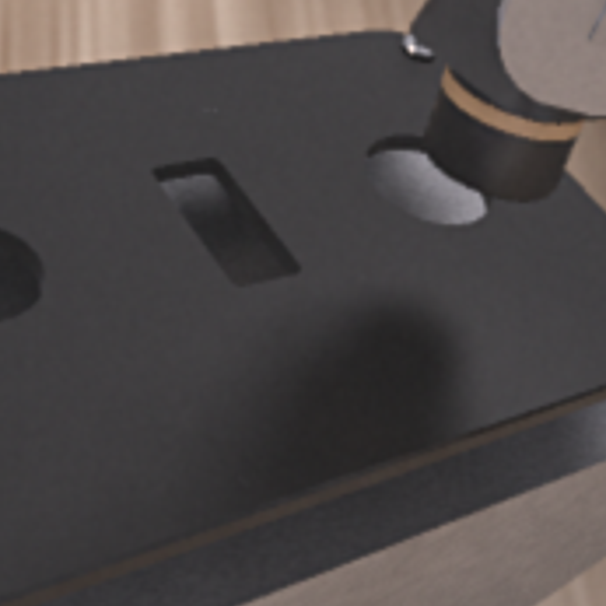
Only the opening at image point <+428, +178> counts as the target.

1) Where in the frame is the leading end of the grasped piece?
(488, 165)

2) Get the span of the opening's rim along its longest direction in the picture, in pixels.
135

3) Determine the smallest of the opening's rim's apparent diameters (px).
78

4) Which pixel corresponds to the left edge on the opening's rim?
(367, 151)

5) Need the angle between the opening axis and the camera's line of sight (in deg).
55

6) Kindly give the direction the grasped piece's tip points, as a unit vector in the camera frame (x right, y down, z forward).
[-0.31, 0.86, 0.40]

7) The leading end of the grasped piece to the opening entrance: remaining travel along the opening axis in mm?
13 mm

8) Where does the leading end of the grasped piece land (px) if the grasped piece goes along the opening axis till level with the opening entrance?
(444, 262)

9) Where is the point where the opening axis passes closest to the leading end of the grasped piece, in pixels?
(469, 83)

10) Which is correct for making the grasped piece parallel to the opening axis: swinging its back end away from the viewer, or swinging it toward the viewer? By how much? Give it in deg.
9 degrees toward

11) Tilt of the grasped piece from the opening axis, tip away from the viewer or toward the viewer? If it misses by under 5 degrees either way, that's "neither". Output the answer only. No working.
Toward

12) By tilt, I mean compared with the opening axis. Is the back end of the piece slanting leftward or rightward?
It slants leftward.

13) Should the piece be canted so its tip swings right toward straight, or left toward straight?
Left

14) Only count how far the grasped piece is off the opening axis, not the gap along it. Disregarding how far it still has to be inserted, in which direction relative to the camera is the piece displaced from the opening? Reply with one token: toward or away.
toward

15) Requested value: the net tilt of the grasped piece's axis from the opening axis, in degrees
10
